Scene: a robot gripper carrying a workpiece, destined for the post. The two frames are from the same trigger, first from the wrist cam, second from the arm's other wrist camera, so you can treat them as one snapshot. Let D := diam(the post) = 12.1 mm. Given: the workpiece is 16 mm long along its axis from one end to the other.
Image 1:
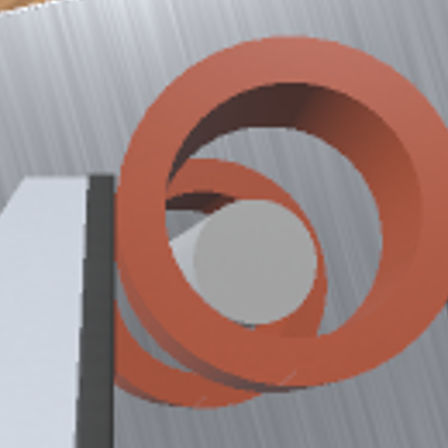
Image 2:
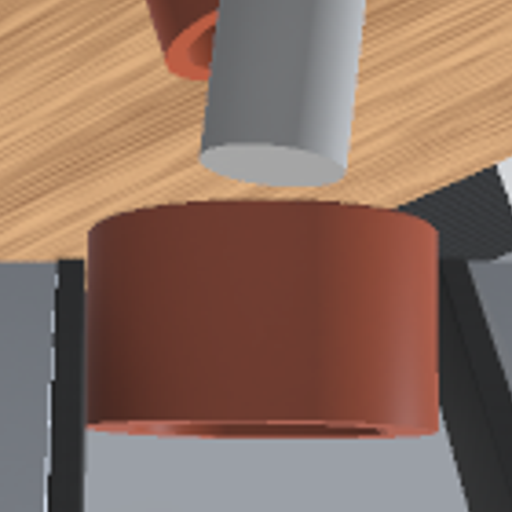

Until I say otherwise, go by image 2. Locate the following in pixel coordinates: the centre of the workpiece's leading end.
(260, 233)
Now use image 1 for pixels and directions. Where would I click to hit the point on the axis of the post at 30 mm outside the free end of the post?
(345, 224)
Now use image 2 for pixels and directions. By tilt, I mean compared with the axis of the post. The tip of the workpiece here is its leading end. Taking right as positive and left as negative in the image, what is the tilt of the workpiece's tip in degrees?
-6.4°
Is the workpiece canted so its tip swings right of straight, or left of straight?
Left
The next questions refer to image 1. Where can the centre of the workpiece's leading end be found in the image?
(269, 237)
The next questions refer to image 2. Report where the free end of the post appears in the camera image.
(271, 166)
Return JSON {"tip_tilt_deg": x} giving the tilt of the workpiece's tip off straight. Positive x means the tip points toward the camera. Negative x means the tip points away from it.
{"tip_tilt_deg": 2.4}
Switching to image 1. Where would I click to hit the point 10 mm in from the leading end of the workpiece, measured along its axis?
(283, 220)
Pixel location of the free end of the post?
(255, 261)
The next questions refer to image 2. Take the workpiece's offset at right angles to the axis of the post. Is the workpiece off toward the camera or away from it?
away
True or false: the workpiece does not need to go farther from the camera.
True
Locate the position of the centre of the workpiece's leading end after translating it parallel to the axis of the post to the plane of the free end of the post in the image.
(268, 171)
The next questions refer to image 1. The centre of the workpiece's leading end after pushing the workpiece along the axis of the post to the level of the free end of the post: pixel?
(256, 243)
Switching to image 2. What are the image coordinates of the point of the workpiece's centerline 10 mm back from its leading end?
(259, 353)
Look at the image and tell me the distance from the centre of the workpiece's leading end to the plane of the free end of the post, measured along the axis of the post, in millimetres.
5
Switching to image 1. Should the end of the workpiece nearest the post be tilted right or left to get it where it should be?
left
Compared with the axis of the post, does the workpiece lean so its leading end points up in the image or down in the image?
Down
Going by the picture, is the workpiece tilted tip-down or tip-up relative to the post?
tip-down
